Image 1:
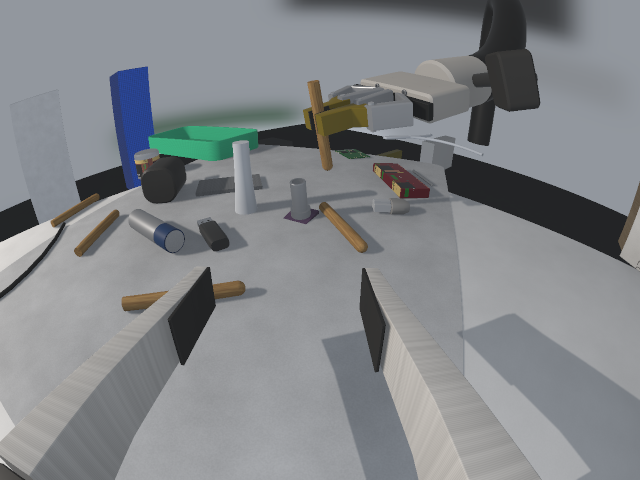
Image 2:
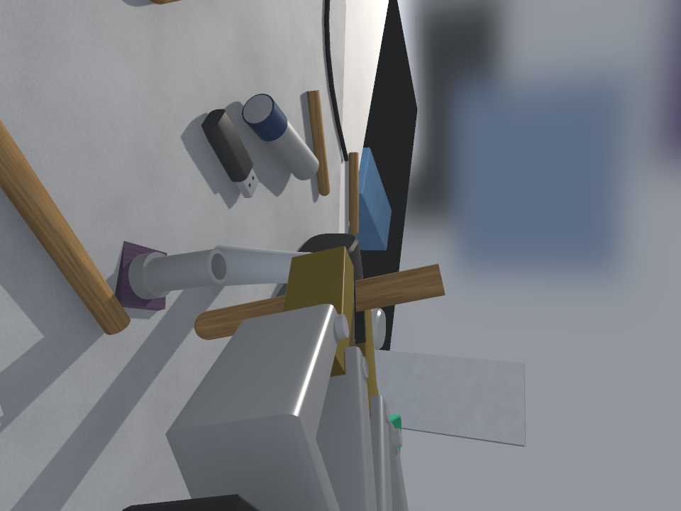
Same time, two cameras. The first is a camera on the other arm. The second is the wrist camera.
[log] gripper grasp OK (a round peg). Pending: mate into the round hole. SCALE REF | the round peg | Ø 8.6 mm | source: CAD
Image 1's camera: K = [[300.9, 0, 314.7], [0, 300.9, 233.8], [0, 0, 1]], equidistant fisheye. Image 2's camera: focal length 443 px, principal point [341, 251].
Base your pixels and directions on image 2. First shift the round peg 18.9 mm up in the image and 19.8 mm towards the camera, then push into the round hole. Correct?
Not yet. That move goes the wrong way. Swing the round peg's rear end 5 degrees down in the image and 5 degrees towards the camera, pivoting on its tip. Move the round peg 18.9 mm up in the image and 19.8 mm away from the camera. Then guide it straight in.
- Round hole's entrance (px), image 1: [297, 181]
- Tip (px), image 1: [328, 170]
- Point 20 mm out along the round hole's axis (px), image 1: [295, 158]
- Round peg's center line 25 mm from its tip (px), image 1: [323, 142]
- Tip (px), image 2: [196, 327]
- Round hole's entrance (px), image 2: [219, 266]
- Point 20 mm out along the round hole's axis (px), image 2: [270, 259]
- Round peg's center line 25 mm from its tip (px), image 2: [272, 312]
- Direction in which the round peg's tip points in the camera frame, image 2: [-0.96, 0.21, 0.21]
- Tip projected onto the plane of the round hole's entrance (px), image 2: [188, 328]
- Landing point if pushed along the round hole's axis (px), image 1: [328, 173]
